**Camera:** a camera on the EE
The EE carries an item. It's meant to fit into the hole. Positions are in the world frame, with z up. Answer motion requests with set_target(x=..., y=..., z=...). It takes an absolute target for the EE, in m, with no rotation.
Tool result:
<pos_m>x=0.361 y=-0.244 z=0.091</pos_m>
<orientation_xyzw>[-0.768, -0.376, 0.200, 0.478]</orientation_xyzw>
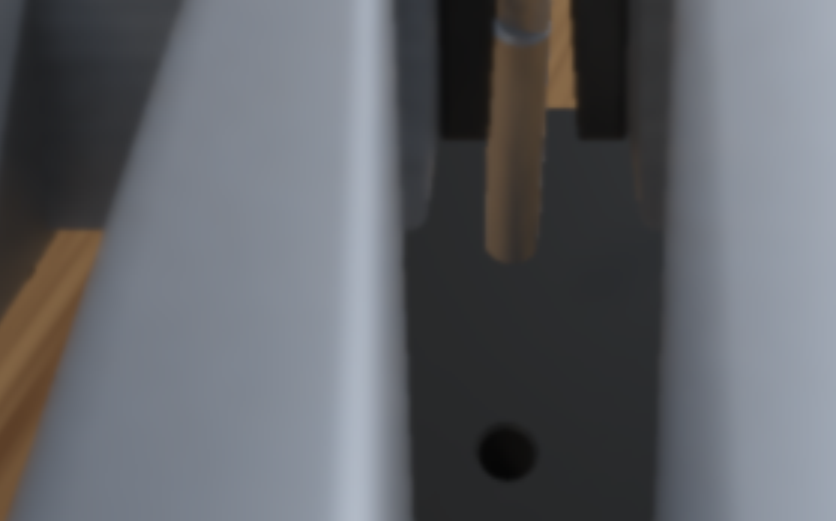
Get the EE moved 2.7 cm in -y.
set_target(x=0.361, y=-0.271, z=0.091)

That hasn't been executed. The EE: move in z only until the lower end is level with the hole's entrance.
set_target(x=0.361, y=-0.244, z=0.076)
